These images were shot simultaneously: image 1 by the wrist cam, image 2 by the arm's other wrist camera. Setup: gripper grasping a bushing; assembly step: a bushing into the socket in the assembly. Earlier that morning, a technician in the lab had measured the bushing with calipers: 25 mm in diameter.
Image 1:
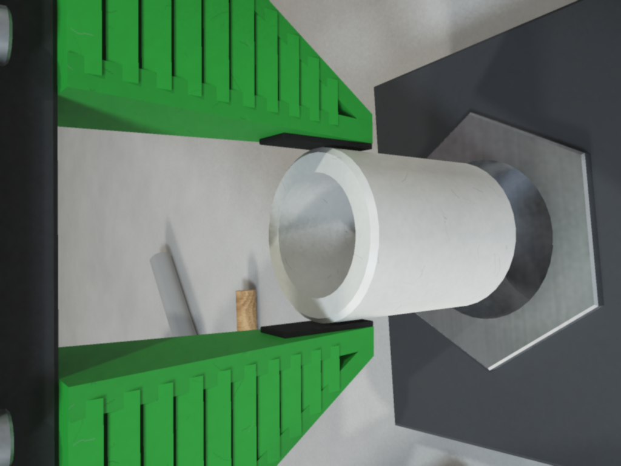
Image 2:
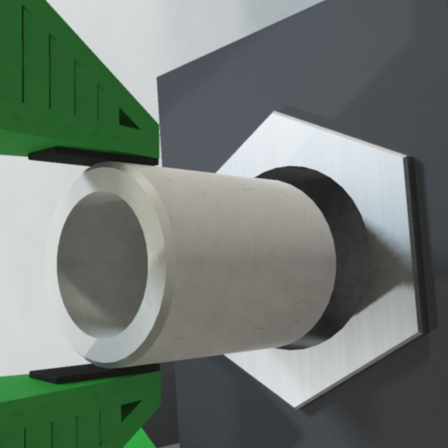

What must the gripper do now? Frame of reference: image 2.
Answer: It's lined up and straight, so slide it straight in.
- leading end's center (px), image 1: (451, 234)
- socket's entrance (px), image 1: (478, 239)
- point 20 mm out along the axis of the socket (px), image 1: (400, 240)
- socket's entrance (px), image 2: (283, 258)
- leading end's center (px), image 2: (260, 263)
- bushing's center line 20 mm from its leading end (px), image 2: (161, 264)
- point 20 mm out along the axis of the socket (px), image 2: (192, 257)
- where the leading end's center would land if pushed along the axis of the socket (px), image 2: (287, 263)
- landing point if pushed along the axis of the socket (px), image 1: (475, 234)
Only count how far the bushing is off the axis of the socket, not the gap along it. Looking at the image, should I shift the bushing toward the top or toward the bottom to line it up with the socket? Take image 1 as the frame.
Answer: Shift it toward the bottom of the image.
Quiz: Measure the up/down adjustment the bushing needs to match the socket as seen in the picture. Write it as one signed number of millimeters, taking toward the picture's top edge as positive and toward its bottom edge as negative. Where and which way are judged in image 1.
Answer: -1 mm
